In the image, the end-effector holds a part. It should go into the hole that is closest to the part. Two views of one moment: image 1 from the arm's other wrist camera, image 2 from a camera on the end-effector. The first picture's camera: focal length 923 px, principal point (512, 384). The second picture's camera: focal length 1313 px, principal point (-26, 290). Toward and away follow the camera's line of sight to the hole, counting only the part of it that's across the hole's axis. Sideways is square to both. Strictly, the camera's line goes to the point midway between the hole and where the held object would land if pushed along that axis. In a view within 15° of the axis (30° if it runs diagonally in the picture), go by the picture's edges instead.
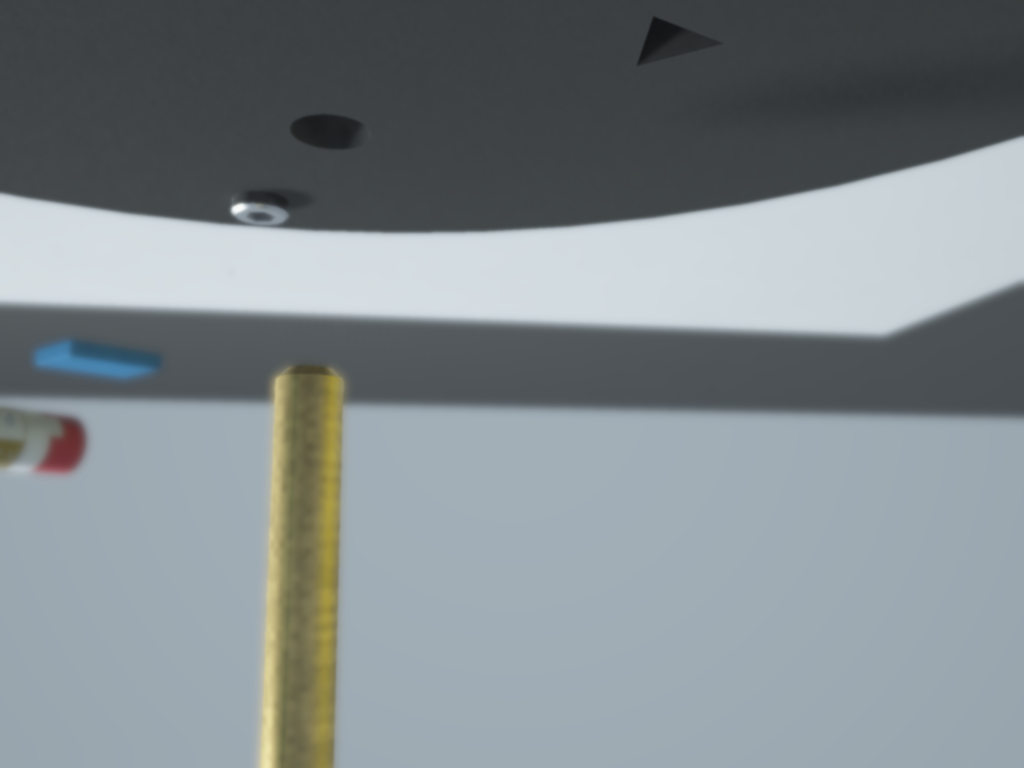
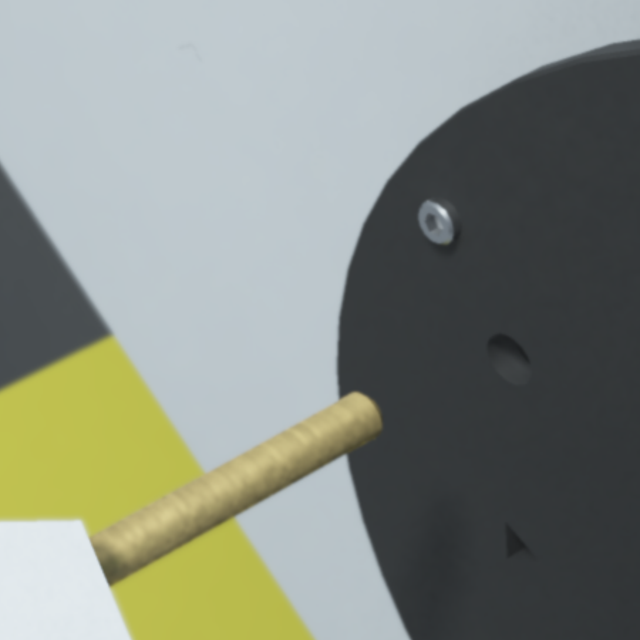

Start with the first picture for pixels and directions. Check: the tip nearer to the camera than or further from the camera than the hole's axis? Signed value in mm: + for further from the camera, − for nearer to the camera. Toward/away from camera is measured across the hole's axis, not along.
2.1
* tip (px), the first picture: (310, 369)
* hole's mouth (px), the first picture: (330, 132)
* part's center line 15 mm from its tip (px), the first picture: (303, 580)
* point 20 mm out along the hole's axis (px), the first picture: (323, 400)
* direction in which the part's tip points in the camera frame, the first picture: [-0.01, -0.98, 0.17]
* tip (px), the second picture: (371, 411)
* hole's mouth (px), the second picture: (508, 359)
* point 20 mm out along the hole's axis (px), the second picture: (359, 443)
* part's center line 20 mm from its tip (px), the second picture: (209, 501)
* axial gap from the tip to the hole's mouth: 17.4 mm
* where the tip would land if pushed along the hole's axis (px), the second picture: (500, 339)
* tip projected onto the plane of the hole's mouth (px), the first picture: (317, 143)
